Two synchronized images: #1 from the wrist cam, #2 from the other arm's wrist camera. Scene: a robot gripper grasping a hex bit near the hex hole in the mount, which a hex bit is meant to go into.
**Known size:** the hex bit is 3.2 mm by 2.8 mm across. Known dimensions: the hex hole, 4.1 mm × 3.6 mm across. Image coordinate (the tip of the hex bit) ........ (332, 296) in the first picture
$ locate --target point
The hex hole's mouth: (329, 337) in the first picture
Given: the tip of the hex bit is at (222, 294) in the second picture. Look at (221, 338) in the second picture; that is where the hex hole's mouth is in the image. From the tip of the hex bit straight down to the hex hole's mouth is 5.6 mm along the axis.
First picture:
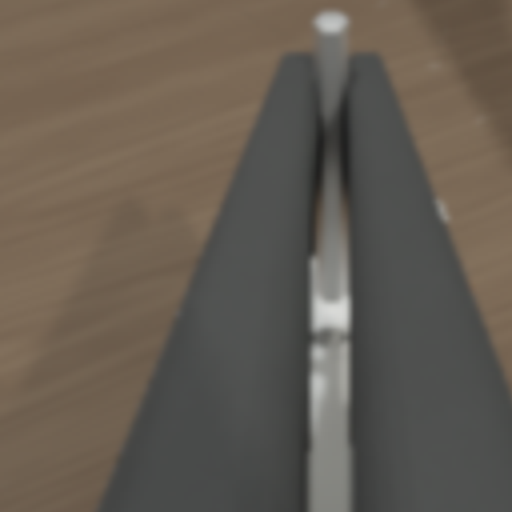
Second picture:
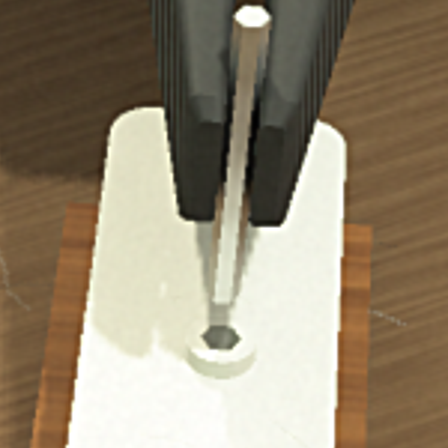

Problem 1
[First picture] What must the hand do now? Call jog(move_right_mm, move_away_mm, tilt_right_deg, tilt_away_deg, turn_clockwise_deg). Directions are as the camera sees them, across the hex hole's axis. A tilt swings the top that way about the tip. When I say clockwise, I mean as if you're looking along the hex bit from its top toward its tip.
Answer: jog(-0.3, 0.0, 0, 0, 0)
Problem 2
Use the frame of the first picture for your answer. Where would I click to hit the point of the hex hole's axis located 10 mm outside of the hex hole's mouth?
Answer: (328, 262)
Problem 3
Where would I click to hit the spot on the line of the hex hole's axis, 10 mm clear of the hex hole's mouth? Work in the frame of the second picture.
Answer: (229, 260)
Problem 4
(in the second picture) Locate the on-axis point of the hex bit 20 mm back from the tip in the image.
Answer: (240, 129)
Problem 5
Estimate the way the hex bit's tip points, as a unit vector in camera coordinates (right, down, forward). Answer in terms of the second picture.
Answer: [0.02, 0.65, 0.76]
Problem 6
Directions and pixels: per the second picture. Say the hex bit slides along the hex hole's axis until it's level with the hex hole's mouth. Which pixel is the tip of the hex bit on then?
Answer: (217, 337)
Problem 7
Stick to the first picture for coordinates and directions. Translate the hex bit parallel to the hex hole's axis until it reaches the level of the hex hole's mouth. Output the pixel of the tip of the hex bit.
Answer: (332, 337)
